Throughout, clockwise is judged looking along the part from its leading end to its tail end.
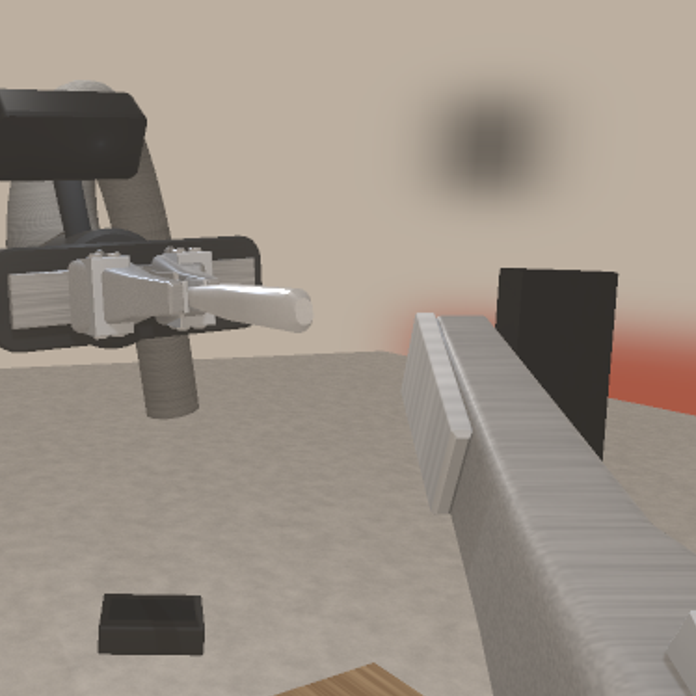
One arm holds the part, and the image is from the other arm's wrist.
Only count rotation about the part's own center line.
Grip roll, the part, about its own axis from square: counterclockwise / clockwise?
Counterclockwise
